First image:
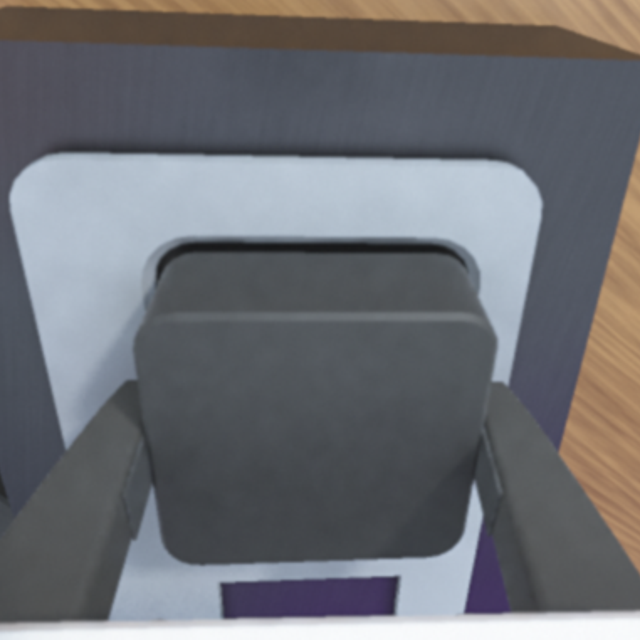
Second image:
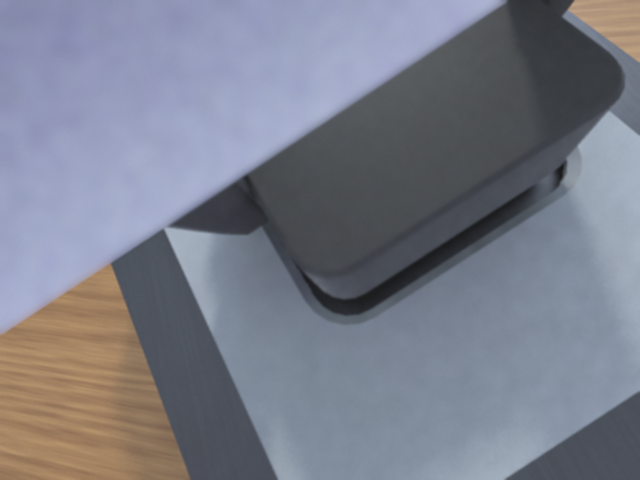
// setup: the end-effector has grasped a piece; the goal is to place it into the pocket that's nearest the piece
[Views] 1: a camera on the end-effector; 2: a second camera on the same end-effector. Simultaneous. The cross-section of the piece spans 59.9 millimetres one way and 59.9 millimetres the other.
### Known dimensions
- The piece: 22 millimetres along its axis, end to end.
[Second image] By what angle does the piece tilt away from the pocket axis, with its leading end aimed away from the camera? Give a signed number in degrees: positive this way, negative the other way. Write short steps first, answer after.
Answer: If it were straight, the piece would be seen about 34° from end-on
It's seen about 34° from end-on
Its tail end leans 34 - 34 = 0°
So: 0

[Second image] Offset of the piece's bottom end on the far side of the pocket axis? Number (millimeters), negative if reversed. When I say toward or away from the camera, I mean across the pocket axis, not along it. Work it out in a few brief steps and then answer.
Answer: The second image: leading end at (376, 135), pocket at (376, 143)
The first image: leading end at (316, 375), pocket at (313, 376)
Let g be the gap along the axis, d the offset away from the second image's camera, and s the offset to the right in the second image
s ≈ 0.0 mm
In the second image it looks 1.8 mm out along the axis: 0.54 g + 0.84 d = 1.8
In the first image it looks -0.1 mm out along the axis: 0.63 g - 0.66 d + 0.41 s = -0.1
Solving: g = 1.2 mm, d = 1.3 mm
So: 1.3

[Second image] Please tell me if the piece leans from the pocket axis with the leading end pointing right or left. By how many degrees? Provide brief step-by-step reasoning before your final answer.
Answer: Leading end at (376, 135)
10 mm back along its center line: (374, 107)
If it were straight, that would be at (374, 107)
The difference has a component of 0.0 px left
At about 4.86 px/mm, that's 0.0 / 4.86 = 0.0 mm
Its tail end leans asin(0.0 / 10) = 0° that way
So: 0°
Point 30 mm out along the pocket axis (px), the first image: (314, 491)
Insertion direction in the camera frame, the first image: [-0.07, -0.44, 0.89]
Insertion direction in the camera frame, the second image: [0.19, 0.31, 0.93]
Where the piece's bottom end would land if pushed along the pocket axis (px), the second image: (376, 138)
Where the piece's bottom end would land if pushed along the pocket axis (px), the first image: (316, 372)
